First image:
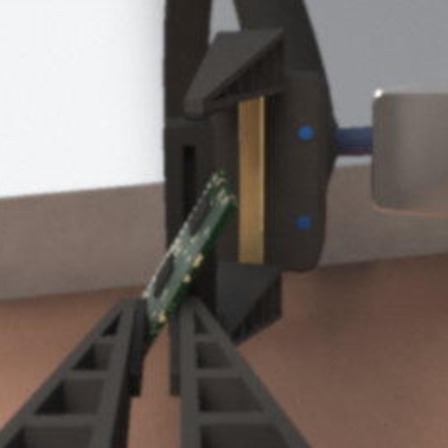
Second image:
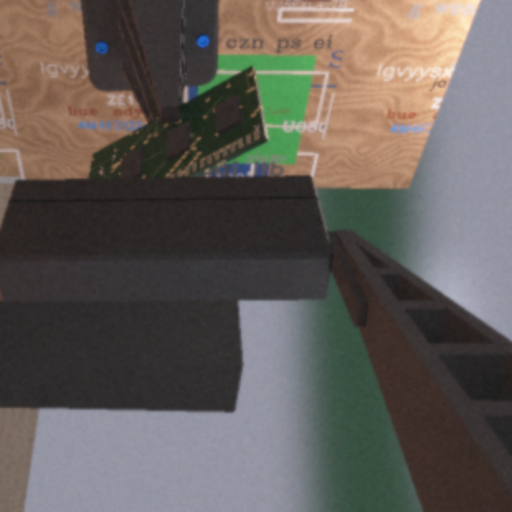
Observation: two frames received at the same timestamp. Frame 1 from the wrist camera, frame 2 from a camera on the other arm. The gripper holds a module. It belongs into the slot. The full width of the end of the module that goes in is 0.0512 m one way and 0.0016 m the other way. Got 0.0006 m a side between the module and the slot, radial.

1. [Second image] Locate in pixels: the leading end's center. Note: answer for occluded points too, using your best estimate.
(168, 189)

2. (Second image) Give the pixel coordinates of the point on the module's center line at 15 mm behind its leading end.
(169, 153)

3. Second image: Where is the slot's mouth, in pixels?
(162, 200)

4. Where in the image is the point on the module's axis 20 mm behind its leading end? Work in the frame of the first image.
(160, 299)

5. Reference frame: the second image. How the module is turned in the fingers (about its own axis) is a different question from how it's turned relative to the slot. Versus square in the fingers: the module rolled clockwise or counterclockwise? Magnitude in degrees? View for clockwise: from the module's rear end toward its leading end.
31° clockwise

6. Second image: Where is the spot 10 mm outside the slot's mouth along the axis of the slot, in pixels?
(163, 172)

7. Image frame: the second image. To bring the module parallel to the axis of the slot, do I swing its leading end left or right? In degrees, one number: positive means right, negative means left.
0

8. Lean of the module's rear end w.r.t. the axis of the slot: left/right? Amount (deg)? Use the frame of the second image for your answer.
0°

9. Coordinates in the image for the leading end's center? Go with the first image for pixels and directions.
(162, 268)

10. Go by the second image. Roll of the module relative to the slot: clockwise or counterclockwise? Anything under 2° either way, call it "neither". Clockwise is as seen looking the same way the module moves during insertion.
clockwise

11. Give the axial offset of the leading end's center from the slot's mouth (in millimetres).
12

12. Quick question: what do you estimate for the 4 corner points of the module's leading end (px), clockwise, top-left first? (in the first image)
(216, 170), (223, 173), (112, 359), (106, 356)

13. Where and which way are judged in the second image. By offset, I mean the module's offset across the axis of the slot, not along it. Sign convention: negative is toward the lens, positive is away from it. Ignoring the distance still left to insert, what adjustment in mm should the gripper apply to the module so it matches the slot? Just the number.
-6

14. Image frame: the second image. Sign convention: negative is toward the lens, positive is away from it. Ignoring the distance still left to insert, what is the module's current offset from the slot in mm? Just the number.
6

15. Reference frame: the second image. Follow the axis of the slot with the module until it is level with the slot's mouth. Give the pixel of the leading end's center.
(167, 223)

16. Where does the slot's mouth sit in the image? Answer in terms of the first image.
(191, 255)

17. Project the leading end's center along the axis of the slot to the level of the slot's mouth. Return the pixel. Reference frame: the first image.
(164, 252)

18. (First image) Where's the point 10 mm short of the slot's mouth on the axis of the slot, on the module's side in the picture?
(191, 268)
